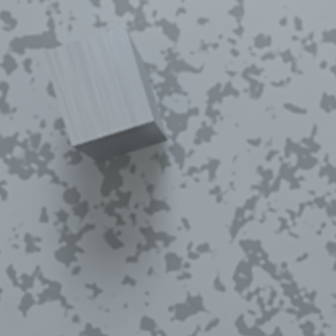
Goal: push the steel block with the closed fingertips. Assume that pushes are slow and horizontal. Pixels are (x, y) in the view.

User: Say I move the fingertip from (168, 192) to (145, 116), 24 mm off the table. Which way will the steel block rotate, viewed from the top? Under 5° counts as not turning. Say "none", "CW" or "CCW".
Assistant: CCW

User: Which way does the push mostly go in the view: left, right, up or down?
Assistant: up
